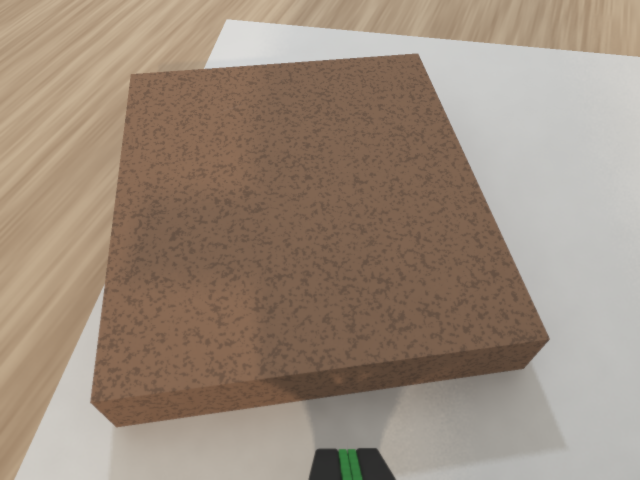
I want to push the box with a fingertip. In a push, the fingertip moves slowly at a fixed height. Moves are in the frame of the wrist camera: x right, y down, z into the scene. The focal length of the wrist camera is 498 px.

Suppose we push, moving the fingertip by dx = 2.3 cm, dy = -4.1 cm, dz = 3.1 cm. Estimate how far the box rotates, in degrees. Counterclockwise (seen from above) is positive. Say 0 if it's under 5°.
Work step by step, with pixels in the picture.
The push goes from [346, 475] to [414, 303].
In the picture, it goes mostly up.
The center of mass is at [299, 200].
The push's line passes right of the center of mass.
Pushing up, right of the center of mass, turns it counterclockwise.
Answer: 15
